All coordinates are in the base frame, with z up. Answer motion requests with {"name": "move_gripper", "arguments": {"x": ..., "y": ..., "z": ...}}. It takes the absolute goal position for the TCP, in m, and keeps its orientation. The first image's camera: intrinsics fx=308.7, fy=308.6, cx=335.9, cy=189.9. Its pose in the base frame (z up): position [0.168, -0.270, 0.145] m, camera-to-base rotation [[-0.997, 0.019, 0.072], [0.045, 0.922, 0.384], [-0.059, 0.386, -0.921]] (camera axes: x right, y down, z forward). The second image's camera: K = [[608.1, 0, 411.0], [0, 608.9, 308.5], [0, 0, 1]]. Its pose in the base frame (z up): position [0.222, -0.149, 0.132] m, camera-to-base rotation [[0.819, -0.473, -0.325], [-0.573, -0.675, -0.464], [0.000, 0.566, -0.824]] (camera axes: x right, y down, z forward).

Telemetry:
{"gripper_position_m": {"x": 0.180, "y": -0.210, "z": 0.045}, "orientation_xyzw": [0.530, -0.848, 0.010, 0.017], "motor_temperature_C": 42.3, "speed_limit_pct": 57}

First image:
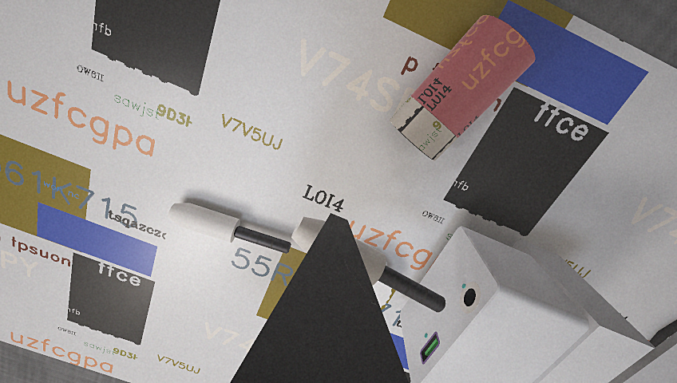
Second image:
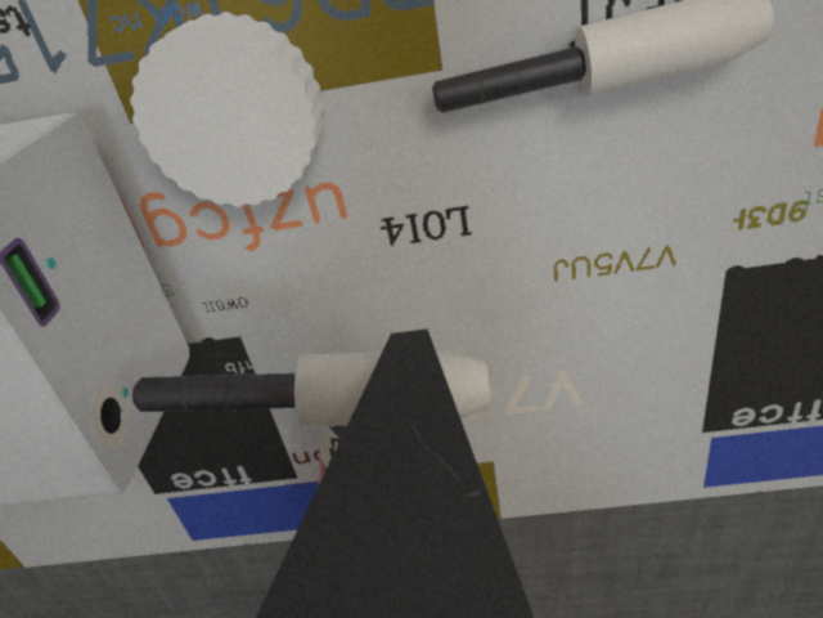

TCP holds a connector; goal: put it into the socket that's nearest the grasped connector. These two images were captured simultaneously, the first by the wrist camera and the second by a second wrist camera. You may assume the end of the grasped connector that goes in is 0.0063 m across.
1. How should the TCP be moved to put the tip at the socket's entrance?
{"name": "move_gripper", "arguments": {"x": 0.169, "y": -0.212, "z": 0.042}}
